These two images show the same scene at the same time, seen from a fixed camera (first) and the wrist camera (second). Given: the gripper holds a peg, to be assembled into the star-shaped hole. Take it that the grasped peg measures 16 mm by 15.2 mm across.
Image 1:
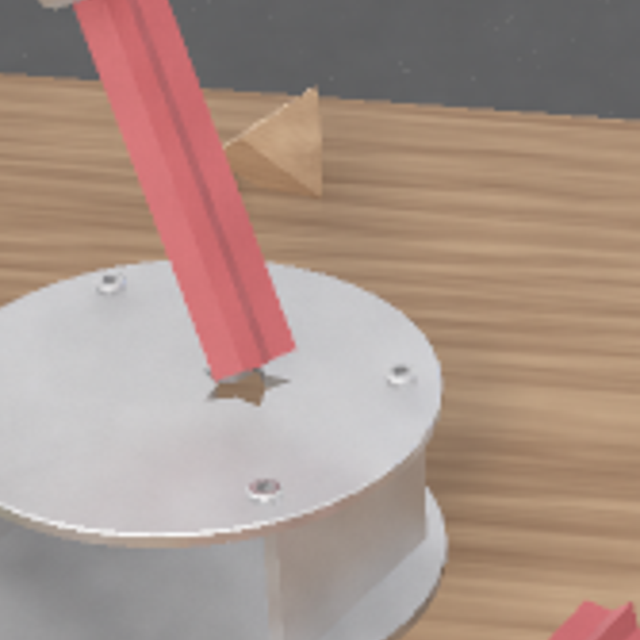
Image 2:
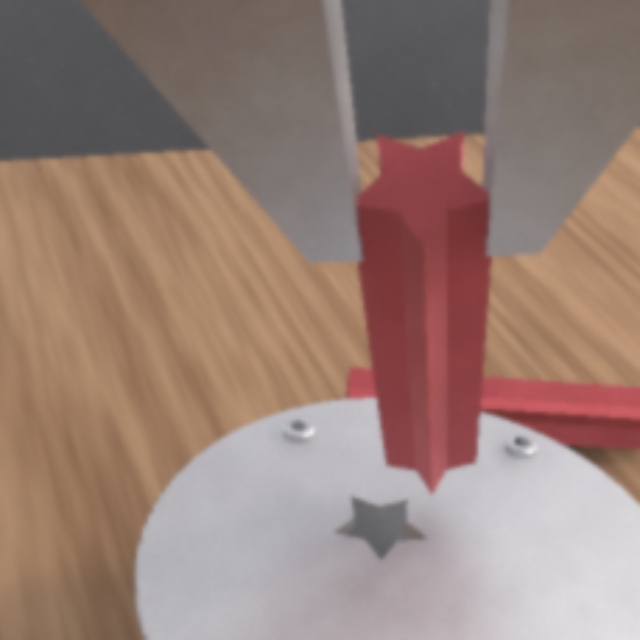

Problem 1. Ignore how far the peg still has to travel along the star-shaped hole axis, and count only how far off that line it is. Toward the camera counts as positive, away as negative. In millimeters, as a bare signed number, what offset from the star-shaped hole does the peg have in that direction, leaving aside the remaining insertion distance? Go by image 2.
-9.4
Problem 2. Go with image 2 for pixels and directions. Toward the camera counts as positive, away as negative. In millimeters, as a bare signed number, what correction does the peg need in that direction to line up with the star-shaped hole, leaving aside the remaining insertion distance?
9.4
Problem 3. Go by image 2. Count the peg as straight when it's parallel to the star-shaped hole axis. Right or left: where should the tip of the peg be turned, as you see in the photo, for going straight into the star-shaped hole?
left
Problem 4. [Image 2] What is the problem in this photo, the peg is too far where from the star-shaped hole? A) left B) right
B
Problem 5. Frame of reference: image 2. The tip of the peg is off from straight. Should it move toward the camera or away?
toward
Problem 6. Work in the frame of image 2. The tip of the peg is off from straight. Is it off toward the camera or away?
away
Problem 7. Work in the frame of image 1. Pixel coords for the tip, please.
(252, 364)
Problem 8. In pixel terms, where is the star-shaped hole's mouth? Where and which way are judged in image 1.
(243, 383)
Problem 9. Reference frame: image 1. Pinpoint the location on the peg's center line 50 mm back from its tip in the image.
(153, 98)
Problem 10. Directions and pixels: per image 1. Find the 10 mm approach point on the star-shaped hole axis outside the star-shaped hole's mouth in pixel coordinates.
(240, 336)
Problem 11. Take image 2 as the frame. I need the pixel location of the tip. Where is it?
(430, 450)
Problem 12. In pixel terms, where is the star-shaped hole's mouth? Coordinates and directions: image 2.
(380, 524)
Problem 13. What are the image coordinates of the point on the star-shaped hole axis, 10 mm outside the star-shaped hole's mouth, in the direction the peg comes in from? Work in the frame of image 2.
(386, 482)
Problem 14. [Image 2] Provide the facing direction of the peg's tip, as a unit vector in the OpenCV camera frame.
[0.04, 0.43, 0.90]
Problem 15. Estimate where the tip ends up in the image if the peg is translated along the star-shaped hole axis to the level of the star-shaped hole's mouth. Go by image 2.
(422, 496)
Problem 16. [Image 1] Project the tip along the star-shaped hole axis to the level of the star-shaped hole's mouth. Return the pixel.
(256, 416)
